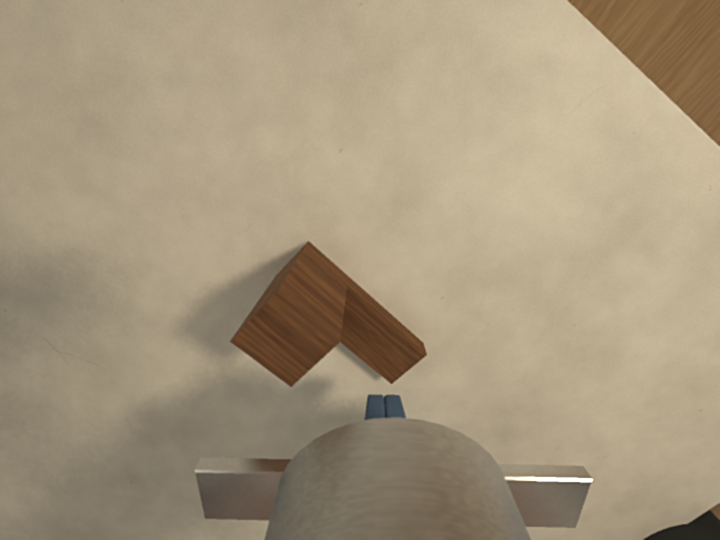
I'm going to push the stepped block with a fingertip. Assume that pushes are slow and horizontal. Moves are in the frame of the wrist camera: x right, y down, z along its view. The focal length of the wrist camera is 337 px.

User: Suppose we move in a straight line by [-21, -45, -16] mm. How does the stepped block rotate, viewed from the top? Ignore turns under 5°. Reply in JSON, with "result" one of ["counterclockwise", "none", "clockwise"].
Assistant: {"result": "counterclockwise"}

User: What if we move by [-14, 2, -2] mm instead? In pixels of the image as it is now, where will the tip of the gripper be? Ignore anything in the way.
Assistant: [353, 409]

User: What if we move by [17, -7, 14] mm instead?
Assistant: [414, 379]

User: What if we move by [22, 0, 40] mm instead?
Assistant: [414, 375]

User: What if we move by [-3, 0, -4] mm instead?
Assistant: [378, 405]

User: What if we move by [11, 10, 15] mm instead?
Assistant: [402, 410]

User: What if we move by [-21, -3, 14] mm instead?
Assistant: [341, 385]

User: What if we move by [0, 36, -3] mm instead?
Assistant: [384, 479]
